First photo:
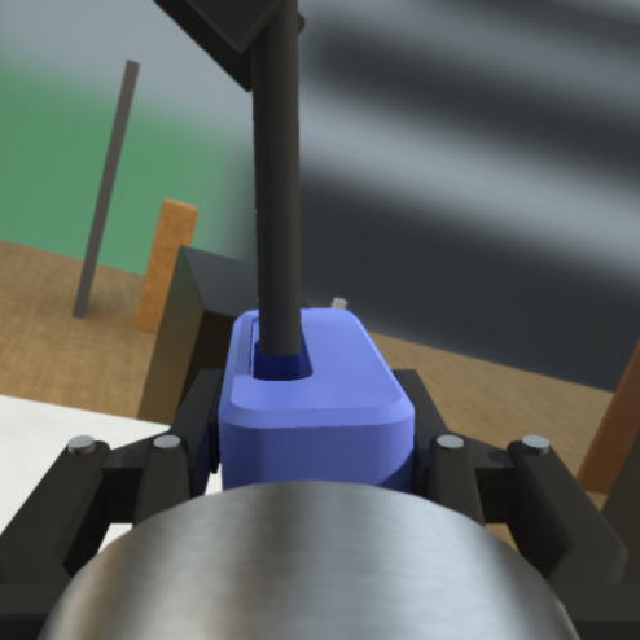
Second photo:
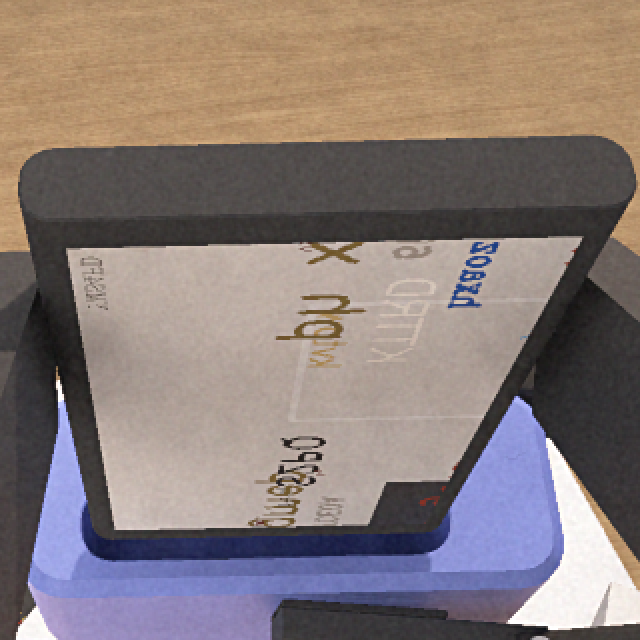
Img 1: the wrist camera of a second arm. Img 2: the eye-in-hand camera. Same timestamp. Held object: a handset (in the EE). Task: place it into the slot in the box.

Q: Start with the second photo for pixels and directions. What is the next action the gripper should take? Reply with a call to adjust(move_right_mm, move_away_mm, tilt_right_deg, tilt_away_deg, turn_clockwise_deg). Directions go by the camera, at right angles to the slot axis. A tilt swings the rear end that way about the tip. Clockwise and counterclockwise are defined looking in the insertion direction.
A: adjust(0.0, 0.0, 0, 0, 0)
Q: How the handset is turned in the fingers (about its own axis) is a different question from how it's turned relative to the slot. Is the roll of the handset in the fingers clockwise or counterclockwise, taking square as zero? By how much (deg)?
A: 0 degrees
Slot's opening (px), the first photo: (278, 342)
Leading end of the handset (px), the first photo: (277, 324)
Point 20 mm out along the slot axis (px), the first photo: (276, 256)
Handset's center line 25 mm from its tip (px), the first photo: (275, 214)
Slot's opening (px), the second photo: (265, 519)
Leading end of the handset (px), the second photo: (266, 511)
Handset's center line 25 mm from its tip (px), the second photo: (276, 456)
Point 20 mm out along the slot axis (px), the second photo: (272, 478)
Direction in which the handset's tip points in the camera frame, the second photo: [0.02, 0.49, 0.87]
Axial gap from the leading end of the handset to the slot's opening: 4.2 mm
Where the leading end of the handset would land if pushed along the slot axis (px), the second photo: (265, 519)
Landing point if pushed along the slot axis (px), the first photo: (278, 342)
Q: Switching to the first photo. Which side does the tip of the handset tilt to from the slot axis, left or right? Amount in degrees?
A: 0 degrees
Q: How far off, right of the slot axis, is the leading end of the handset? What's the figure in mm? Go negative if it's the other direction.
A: 0.0
